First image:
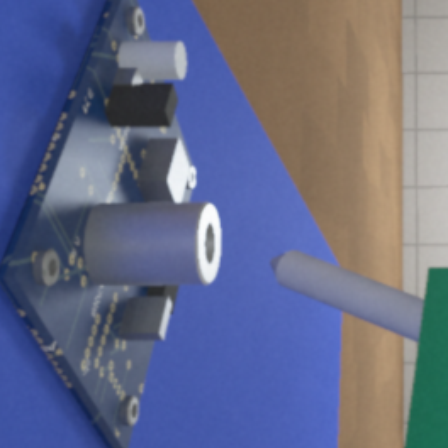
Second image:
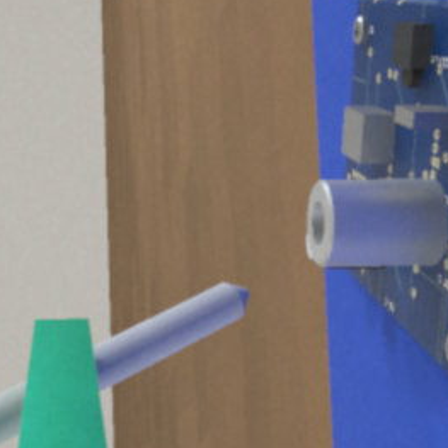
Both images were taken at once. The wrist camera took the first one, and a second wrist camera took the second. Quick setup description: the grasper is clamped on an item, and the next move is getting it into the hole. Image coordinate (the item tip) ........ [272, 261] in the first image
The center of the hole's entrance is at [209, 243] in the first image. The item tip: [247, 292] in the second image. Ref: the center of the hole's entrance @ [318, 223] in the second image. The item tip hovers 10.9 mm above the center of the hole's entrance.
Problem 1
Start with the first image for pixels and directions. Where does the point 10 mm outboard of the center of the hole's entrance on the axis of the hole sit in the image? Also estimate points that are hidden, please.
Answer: [281, 242]
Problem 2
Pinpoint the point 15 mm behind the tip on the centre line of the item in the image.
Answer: [362, 297]
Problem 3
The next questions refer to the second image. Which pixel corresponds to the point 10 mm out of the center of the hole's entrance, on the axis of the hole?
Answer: [244, 224]
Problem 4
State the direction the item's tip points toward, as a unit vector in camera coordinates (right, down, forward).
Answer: [0.82, -0.35, 0.46]
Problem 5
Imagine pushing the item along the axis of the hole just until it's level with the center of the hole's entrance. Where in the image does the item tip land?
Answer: [332, 291]
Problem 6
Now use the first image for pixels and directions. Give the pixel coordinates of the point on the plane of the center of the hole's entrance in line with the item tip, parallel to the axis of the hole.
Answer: [187, 262]
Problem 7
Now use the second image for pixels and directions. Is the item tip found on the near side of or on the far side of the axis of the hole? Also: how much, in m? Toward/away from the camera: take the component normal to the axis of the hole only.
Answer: 0.0060 m to the near side
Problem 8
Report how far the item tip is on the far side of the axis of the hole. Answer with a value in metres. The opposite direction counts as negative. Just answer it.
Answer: -0.0060
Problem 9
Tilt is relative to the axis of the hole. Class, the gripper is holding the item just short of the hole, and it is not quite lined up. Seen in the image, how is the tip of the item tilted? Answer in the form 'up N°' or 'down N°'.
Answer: up 21°
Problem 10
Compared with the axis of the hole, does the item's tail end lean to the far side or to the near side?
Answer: near side
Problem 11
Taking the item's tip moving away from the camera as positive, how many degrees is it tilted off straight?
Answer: 28°
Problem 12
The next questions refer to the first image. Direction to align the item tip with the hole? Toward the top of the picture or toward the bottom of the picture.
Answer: up
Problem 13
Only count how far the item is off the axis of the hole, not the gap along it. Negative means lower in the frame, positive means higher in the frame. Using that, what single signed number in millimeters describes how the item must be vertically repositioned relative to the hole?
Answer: +2.6 mm
